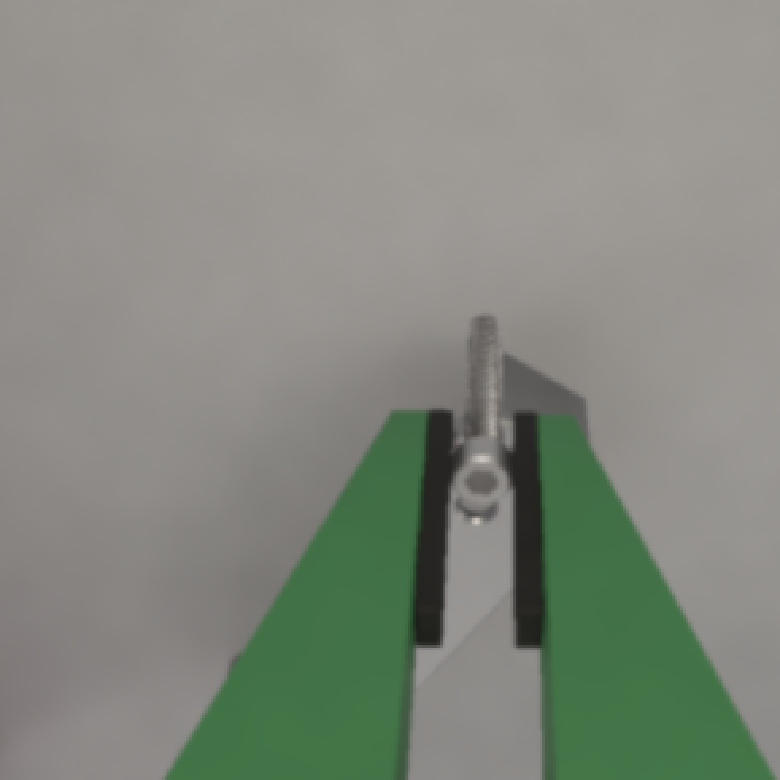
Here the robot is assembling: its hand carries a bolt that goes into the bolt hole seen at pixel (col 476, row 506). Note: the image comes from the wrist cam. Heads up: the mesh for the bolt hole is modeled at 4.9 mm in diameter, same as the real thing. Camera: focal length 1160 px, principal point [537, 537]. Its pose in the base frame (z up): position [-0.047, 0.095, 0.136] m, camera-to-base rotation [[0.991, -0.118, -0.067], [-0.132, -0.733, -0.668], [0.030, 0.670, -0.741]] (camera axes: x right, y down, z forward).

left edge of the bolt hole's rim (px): [458, 506]

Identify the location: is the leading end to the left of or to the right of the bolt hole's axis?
right

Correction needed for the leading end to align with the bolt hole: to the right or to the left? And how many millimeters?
0.8 mm left

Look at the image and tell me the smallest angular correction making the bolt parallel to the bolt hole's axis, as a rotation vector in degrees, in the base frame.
[-1, 1, 0]

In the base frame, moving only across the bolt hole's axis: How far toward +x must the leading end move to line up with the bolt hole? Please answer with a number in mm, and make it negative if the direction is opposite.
-5.9
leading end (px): [484, 327]
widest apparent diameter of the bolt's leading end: 33 px
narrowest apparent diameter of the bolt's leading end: 28 px
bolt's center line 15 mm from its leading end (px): [483, 403]
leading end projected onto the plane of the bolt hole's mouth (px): [485, 318]

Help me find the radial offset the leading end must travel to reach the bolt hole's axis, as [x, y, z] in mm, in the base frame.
[-5.9, -28.7, 0.0]

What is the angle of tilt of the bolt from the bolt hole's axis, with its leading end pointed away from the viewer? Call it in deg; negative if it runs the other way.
-0.8
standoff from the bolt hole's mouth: 1.8 mm

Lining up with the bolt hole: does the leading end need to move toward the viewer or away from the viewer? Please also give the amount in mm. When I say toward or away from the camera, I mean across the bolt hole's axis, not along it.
29.2 mm away

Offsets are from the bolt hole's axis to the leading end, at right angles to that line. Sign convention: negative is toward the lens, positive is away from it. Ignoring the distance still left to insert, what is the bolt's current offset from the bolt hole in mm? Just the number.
-29.2
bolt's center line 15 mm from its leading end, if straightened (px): [484, 402]
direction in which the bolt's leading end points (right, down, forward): [-0.02, -0.68, 0.73]
